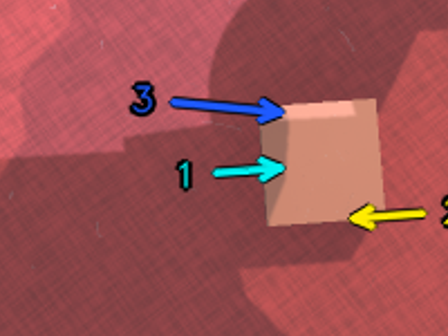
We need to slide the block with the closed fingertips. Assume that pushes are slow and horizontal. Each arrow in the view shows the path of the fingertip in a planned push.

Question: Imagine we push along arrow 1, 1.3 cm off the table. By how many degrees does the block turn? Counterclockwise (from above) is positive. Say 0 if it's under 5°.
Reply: 0
